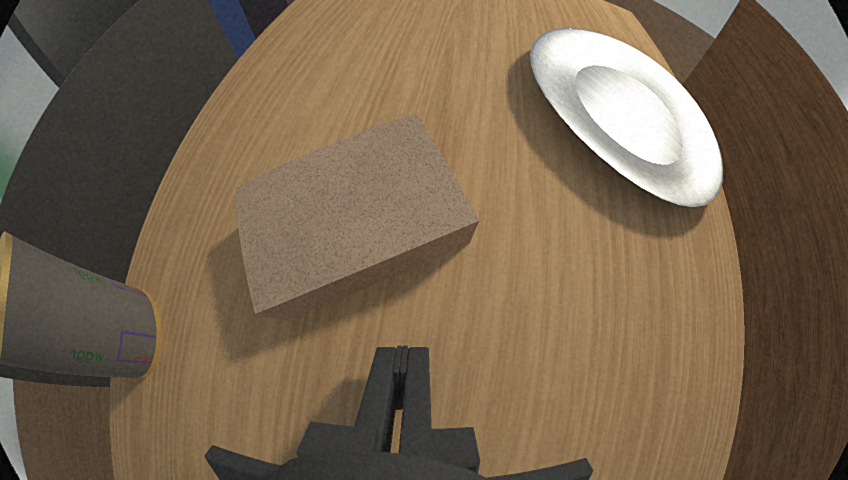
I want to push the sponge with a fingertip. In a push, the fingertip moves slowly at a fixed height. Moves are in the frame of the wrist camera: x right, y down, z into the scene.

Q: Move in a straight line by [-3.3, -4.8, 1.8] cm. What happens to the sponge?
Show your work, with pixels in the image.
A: The push goes from [403, 364] to [338, 254].
In the image, it goes mostly up.
The center of mass is at [346, 214].
The push's line passes left of the center of mass.
Pushing up, left of the center of mass, turns it clockwise.
Answer: It slides, and turns clockwise by about 20° (seen from above).
